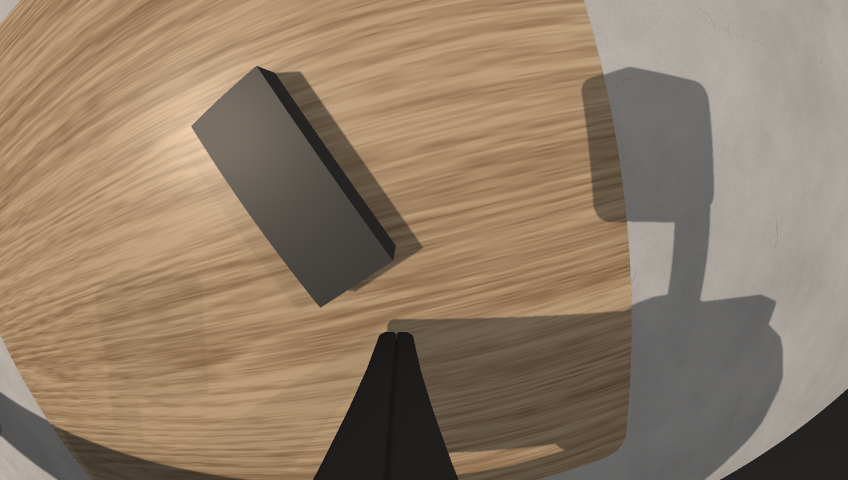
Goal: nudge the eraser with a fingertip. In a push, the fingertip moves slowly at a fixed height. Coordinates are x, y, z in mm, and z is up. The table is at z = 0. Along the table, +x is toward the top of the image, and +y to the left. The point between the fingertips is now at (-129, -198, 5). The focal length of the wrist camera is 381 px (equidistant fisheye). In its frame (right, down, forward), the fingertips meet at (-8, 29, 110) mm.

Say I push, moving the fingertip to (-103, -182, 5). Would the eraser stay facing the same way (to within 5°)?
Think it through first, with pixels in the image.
The push goes from (396, 337) to (338, 254).
In the image, it goes mostly up.
The center of mass is at (293, 186).
The push's line passes through the center of mass.
Pushing up, through the center of mass, slides it with almost no turn.
Answer: Yes

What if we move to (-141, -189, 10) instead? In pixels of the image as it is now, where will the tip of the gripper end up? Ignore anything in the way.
(367, 378)
